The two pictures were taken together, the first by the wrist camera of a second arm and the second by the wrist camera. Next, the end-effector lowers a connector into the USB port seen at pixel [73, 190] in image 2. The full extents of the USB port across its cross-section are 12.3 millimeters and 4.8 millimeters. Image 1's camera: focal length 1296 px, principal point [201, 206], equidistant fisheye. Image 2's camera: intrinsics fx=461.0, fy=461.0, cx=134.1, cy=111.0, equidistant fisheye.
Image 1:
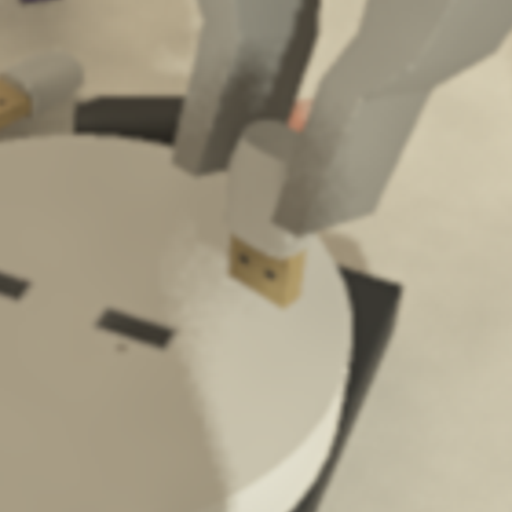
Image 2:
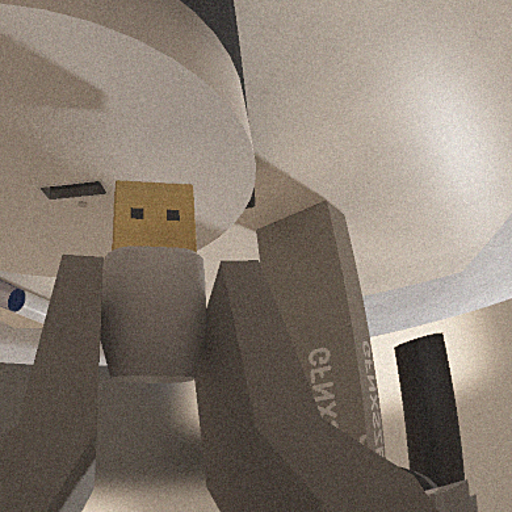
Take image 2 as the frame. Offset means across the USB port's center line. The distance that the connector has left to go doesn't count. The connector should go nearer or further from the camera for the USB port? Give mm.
Further, 15 mm.

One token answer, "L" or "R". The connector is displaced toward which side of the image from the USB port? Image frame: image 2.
R

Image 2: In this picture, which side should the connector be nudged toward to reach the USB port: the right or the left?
It should be nudged toward the left.

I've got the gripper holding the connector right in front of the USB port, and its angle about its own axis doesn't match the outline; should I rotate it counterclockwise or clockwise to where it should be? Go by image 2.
Rotate it 19° counterclockwise.

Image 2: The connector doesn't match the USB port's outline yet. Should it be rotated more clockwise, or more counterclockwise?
It should be rotated more counterclockwise.
